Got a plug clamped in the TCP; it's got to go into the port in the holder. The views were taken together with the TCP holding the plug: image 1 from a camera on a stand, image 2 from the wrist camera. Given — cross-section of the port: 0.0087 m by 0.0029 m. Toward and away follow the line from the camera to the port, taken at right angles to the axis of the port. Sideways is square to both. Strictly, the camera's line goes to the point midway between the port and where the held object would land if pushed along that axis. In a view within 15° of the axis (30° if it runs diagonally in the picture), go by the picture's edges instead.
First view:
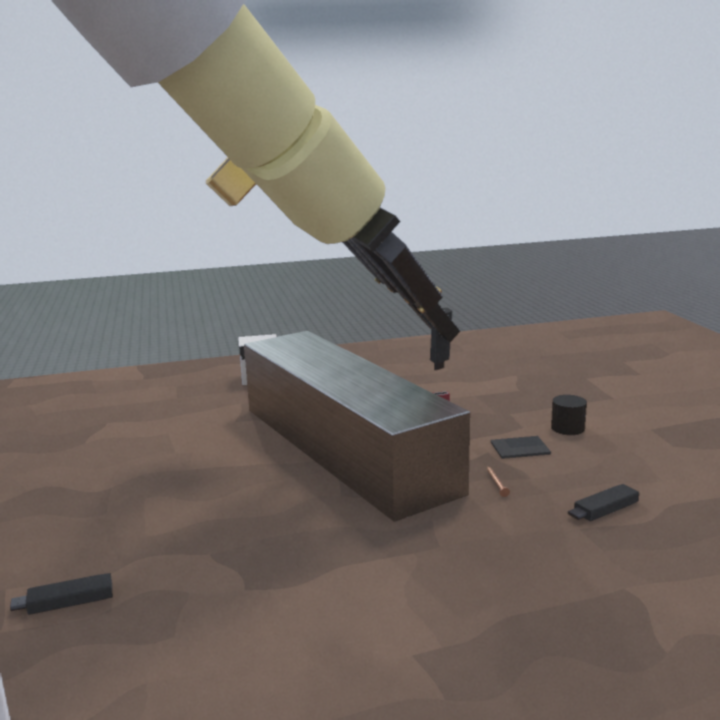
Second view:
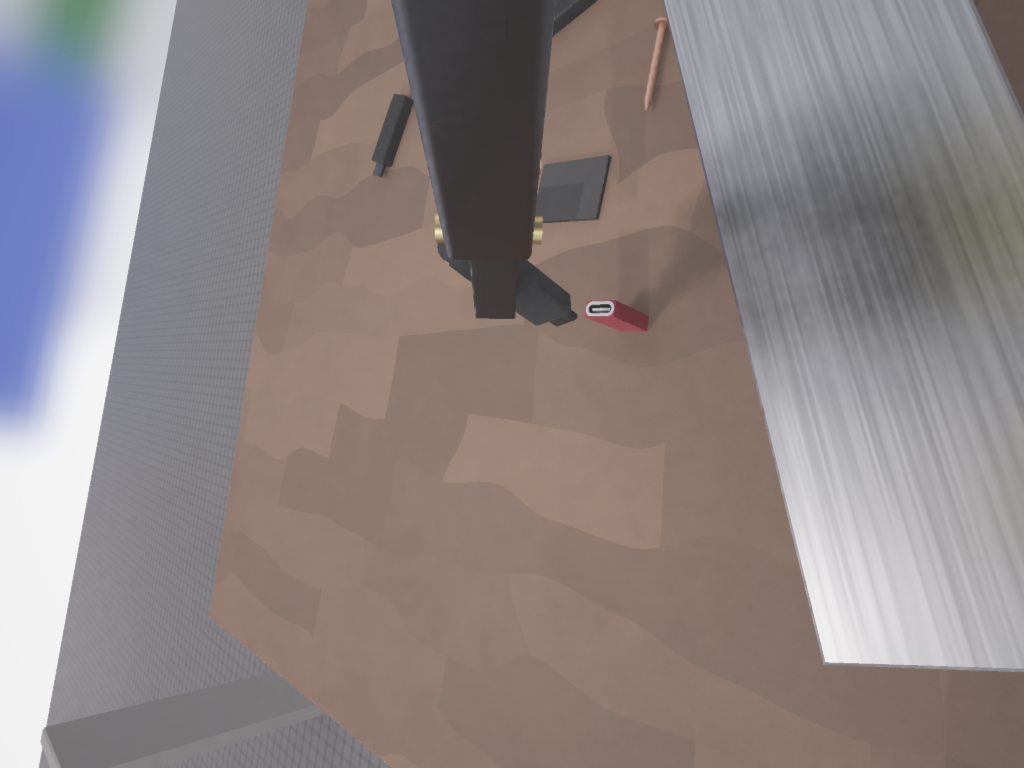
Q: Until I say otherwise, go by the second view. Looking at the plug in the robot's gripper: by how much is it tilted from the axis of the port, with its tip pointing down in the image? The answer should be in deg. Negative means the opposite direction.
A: 10

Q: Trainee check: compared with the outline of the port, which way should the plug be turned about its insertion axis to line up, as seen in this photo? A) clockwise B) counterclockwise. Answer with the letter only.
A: A

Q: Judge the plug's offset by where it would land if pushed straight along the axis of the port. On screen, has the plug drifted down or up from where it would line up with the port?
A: Down

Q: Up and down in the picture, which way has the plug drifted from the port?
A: Down
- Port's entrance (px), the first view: (440, 393)
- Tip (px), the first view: (439, 368)
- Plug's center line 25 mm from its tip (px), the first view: (440, 336)
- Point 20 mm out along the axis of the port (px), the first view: (440, 365)
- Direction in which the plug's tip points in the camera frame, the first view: [0.00, 0.87, 0.50]
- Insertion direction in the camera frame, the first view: [0.03, 0.94, 0.33]
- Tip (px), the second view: (566, 320)
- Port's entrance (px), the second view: (599, 308)
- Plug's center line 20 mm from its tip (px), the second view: (526, 290)
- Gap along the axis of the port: 15.1 mm
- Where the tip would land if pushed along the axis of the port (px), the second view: (594, 330)
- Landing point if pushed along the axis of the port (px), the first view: (439, 389)

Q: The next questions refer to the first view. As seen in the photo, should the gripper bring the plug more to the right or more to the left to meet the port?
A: It should bring it more to the right.

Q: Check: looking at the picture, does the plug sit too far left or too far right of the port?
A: Too far left
